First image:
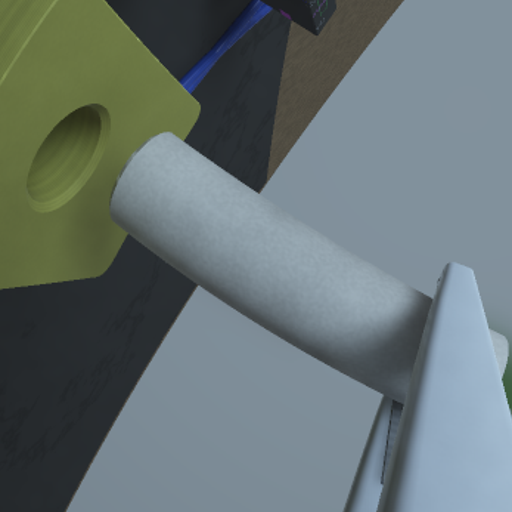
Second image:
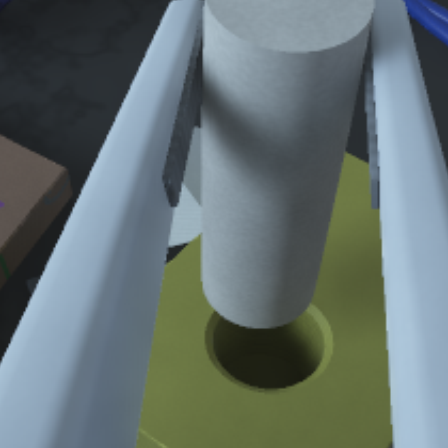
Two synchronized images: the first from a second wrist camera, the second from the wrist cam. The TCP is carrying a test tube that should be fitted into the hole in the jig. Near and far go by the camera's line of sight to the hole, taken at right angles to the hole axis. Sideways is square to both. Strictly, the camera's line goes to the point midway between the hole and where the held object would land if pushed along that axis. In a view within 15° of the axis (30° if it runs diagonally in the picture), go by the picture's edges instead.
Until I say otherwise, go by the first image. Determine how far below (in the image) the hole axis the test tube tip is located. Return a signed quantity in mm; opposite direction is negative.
-6.1

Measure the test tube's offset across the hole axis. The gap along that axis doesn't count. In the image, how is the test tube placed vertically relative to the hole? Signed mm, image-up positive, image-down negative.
+6.1 mm

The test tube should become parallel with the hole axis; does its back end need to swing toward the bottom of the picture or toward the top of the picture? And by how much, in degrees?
0°

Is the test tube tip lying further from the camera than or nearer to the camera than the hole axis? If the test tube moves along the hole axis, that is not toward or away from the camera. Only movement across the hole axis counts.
further

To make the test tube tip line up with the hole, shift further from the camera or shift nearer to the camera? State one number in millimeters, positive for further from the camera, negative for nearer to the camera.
-2.7

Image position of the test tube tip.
[139, 175]

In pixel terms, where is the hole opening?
[70, 159]

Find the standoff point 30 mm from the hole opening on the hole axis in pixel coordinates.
[191, 254]

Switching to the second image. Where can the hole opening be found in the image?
[269, 339]

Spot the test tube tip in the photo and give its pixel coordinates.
[258, 284]

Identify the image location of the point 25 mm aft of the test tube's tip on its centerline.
[265, 214]

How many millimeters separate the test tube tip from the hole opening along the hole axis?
12.8 mm

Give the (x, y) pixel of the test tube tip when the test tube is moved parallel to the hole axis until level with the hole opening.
[255, 312]

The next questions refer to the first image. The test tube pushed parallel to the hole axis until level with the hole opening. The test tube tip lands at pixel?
[93, 137]

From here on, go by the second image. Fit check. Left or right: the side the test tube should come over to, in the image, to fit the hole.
Right

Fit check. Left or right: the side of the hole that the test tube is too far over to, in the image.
Left
